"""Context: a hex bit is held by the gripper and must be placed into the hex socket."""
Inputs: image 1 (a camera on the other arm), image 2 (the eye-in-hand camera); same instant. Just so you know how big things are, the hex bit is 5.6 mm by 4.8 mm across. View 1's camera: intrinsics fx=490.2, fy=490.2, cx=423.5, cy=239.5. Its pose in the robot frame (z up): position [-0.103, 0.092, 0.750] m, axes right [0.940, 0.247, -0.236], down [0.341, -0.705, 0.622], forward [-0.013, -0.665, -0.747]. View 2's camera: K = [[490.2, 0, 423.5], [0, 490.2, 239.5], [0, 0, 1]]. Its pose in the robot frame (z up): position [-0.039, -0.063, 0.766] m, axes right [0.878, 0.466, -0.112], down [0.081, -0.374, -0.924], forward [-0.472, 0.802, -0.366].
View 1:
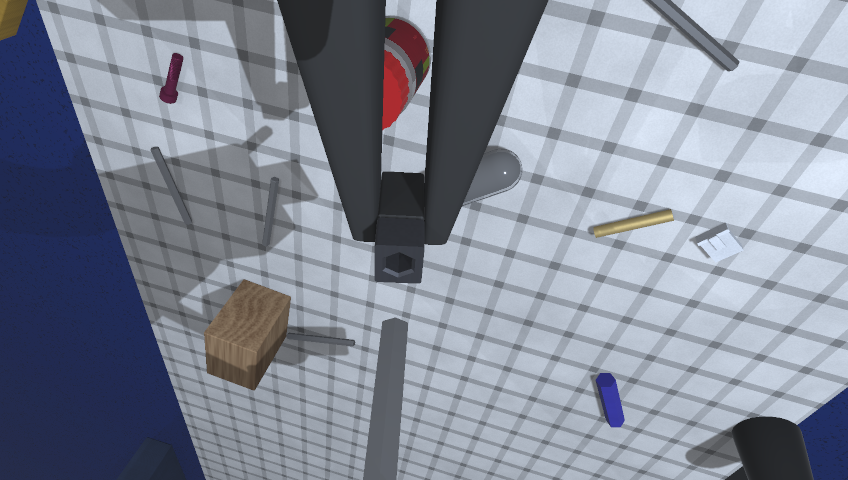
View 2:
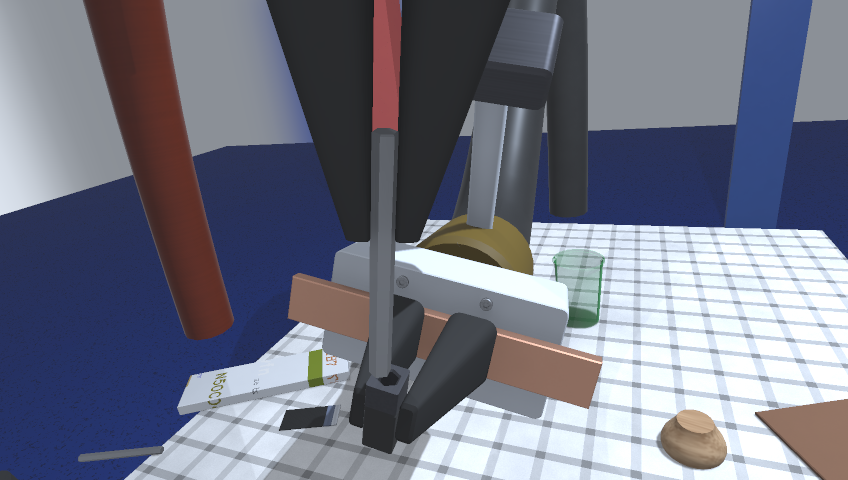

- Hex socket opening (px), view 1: (398, 265)
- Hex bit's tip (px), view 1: (395, 324)
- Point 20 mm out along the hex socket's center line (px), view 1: (394, 354)
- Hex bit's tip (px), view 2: (379, 371)
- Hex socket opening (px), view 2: (388, 377)
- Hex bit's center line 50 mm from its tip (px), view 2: (384, 186)
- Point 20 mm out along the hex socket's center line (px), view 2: (394, 318)
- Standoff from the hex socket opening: 8.5 mm
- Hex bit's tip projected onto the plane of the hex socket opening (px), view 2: (377, 396)
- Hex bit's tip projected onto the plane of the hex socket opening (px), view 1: (396, 290)
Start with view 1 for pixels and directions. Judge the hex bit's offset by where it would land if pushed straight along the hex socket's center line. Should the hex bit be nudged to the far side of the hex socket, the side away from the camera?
No
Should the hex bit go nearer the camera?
Yes
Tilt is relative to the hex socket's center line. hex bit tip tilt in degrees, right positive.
2
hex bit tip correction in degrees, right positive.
-2
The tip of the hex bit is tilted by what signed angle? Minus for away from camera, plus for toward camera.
+2°
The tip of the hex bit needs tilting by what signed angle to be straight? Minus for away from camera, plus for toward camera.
-2°
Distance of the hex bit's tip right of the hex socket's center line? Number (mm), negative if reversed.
-0.1
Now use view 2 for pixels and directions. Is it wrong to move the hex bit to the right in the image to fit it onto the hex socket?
No
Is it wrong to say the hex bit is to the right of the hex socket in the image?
Yes
